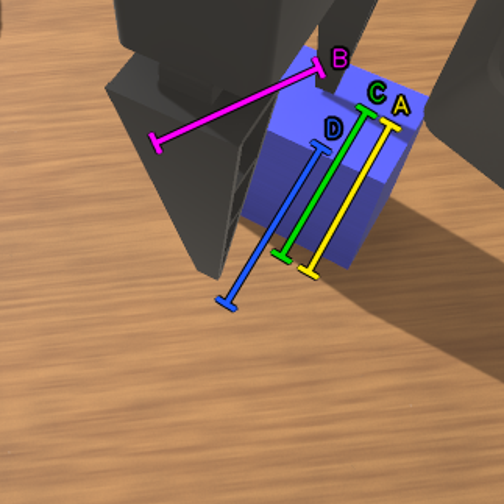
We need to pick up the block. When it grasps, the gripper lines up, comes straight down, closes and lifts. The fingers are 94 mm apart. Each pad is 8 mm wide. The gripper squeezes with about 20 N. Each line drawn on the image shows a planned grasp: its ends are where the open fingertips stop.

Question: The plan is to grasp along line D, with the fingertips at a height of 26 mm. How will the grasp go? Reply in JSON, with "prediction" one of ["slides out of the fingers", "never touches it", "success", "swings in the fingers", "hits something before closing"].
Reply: {"prediction": "hits something before closing"}
